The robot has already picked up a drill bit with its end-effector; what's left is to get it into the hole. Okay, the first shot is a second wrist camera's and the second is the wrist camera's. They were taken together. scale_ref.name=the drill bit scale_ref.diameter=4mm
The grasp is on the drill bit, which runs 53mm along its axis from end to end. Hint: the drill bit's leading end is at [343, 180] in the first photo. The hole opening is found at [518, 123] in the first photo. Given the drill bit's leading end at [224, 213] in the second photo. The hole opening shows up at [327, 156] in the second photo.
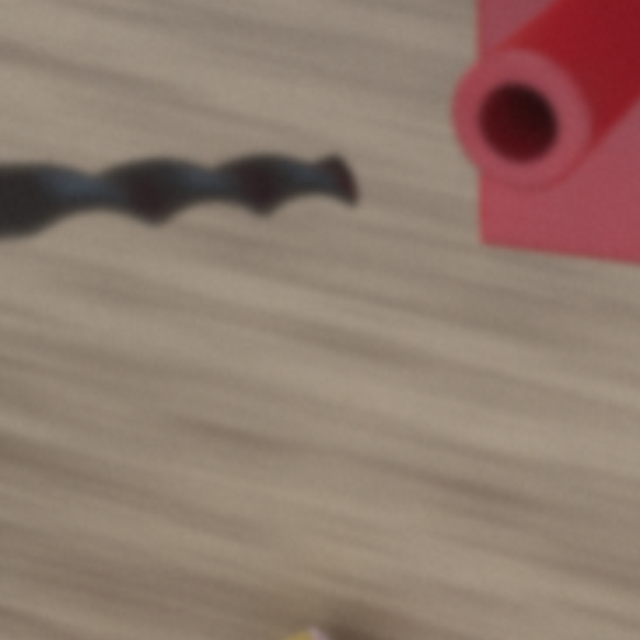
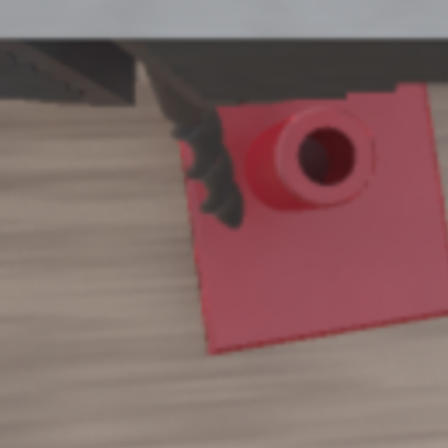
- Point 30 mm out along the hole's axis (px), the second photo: [408, 132]
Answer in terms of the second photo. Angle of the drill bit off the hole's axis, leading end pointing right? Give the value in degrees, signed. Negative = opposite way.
13
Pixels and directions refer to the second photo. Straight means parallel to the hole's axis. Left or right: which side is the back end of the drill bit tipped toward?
Left
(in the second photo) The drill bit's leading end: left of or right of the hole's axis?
Left
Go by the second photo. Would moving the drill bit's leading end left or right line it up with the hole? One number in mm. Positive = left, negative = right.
-10.1
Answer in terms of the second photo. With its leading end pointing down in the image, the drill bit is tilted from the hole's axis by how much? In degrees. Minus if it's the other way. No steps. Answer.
15
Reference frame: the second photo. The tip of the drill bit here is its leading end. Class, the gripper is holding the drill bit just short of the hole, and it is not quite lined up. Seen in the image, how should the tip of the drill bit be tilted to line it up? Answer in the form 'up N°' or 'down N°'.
up 15°
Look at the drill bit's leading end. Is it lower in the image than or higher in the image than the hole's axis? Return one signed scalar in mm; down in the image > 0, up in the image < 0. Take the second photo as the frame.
5.5
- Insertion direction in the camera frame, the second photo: [-0.23, 0.13, 0.96]
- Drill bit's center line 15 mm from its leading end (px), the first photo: [194, 189]
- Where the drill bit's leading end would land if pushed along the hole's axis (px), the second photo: [219, 214]
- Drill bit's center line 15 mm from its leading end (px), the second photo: [207, 161]
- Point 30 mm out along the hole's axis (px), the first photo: [317, 306]
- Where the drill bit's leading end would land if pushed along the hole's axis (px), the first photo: [368, 161]
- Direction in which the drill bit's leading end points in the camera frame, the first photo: [0.41, 0.00, 0.91]
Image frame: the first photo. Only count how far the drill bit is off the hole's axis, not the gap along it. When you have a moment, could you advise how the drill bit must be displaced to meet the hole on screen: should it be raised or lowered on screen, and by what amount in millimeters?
Raised, 3.7 mm
